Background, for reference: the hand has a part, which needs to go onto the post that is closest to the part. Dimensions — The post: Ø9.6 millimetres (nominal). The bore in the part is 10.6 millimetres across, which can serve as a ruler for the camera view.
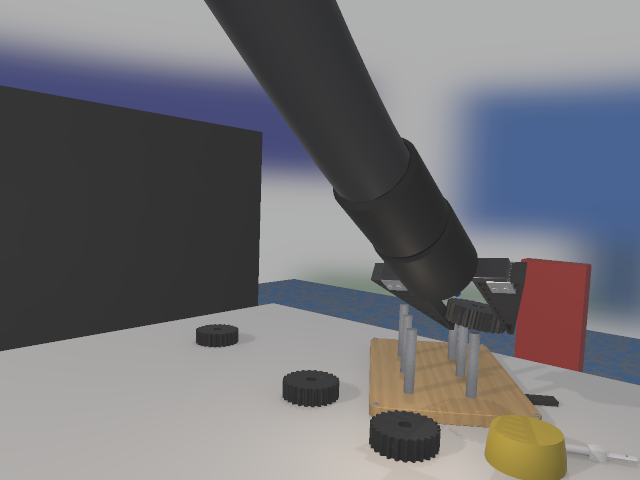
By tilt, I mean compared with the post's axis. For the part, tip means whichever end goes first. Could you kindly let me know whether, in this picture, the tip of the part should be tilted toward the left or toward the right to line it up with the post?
The tip should be tilted toward the right.

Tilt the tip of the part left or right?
Right

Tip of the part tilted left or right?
Left

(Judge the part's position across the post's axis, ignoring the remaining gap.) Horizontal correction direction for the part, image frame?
right

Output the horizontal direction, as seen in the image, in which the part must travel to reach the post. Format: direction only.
right
